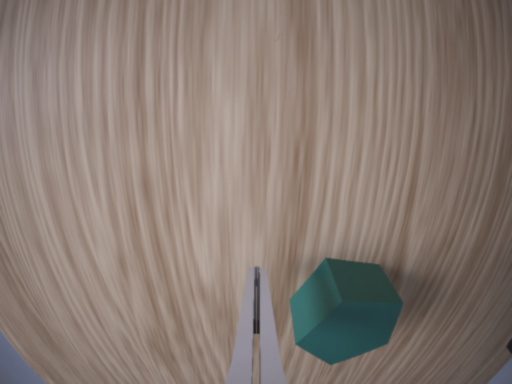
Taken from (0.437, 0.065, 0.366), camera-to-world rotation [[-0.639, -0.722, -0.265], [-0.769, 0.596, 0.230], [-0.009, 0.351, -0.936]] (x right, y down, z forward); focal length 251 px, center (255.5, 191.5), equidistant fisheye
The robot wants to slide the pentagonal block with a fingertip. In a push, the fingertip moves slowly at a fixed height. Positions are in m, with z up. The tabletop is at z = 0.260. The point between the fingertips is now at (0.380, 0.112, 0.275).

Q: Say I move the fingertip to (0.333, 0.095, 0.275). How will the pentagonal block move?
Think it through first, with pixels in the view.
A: The push goes from (257, 273) to (337, 306).
In the view, it goes mostly right.
The center of mass is at (345, 312).
The push's line passes through the center of mass.
Pushing right, through the center of mass, slides it with almost no turn.
Answer: It slides along with almost no turn.
